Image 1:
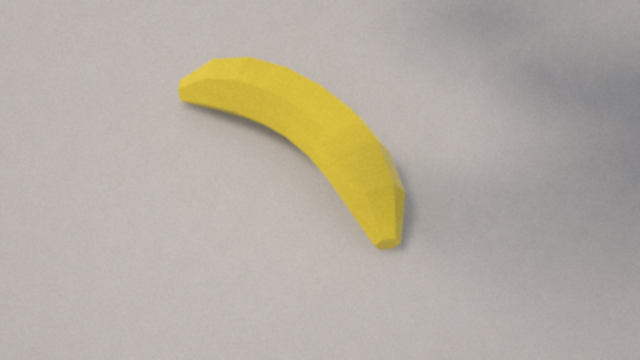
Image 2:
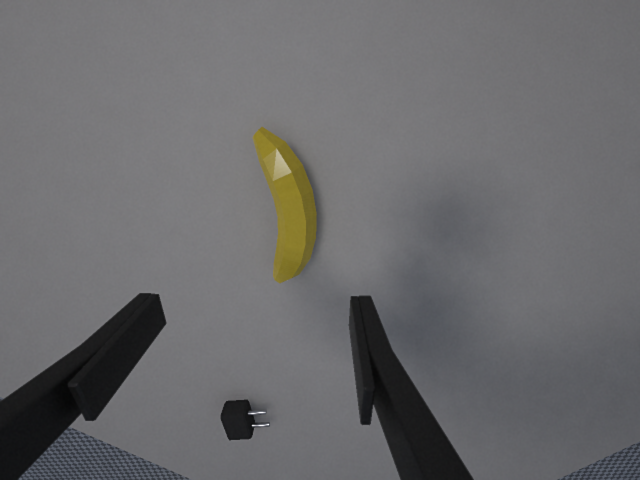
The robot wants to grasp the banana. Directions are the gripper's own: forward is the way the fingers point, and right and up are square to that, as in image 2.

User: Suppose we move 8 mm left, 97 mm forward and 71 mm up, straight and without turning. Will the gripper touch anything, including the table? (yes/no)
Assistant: no

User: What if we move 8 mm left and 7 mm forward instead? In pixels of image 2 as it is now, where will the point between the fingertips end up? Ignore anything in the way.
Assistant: (238, 297)

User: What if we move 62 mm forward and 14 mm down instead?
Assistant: (282, 259)

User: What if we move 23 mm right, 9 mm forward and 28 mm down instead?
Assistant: (324, 352)

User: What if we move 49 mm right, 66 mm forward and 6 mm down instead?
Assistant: (371, 243)

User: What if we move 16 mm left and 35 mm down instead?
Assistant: (223, 383)

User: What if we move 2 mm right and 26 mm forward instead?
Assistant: (275, 270)

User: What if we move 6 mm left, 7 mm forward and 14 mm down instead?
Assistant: (248, 328)

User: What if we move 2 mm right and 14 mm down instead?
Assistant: (266, 341)
